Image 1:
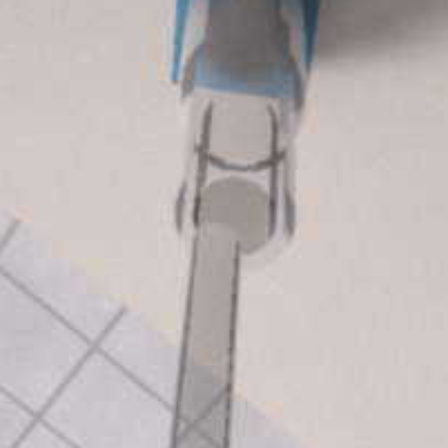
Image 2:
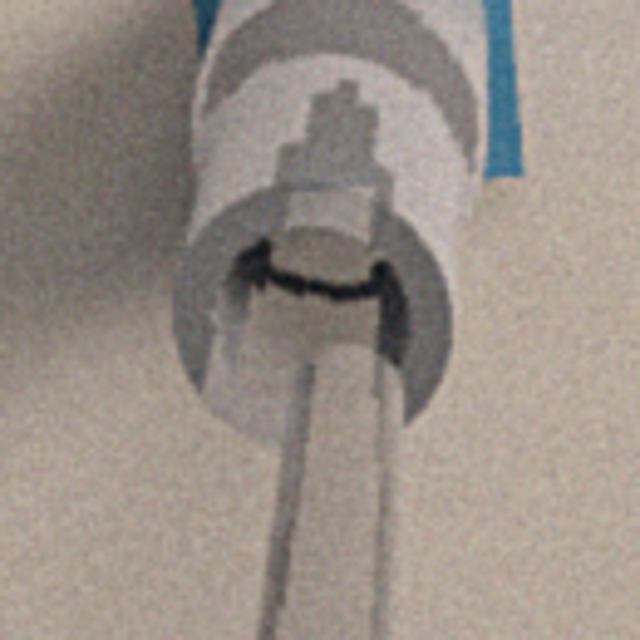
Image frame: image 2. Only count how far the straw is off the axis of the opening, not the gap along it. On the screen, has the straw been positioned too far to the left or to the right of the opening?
It has been positioned too far to the right.
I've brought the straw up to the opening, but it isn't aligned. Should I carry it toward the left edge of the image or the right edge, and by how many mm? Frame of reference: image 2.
The left edge, 2.6 mm
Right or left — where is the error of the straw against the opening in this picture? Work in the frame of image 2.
Right
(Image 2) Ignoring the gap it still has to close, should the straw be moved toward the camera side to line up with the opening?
Yes
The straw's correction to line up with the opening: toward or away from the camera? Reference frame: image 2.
Toward
